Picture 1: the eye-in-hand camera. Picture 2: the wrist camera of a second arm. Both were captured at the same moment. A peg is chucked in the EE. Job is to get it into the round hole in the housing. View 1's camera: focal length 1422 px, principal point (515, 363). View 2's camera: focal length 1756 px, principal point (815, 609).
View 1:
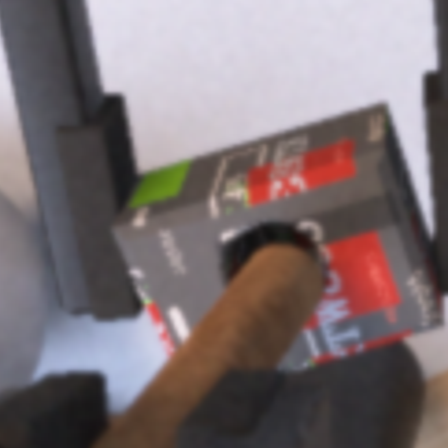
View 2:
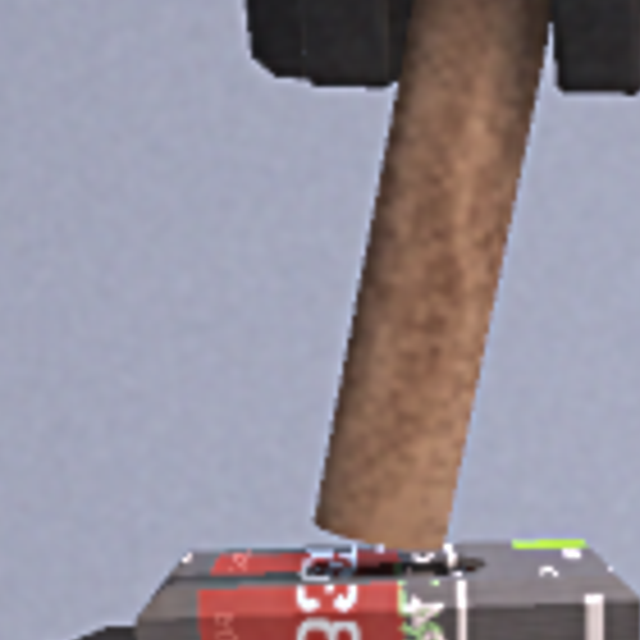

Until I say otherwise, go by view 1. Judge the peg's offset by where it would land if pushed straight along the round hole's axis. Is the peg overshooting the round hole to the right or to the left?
right
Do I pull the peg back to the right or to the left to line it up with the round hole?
left
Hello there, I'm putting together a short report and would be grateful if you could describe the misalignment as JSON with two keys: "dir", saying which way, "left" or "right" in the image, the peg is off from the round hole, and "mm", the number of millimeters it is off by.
{"dir": "right", "mm": 1.7}
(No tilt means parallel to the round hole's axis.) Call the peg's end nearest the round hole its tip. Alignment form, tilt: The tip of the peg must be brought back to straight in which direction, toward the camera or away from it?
The tip must be brought back 3° away from the camera.
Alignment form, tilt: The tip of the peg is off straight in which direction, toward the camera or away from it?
The tip is off straight by 3° toward the camera.
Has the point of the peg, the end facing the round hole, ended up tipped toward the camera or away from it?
Toward the camera
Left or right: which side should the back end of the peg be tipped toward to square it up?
Right
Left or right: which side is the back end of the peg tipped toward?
Left
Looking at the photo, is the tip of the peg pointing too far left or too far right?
It's pointing too far right.
